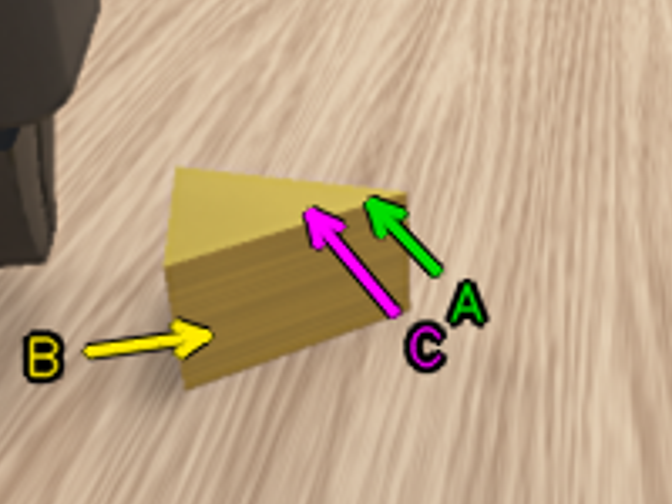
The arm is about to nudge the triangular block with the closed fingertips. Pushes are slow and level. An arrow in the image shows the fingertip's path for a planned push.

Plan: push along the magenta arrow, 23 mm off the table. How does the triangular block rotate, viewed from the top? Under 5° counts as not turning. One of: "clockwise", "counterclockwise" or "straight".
counterclockwise
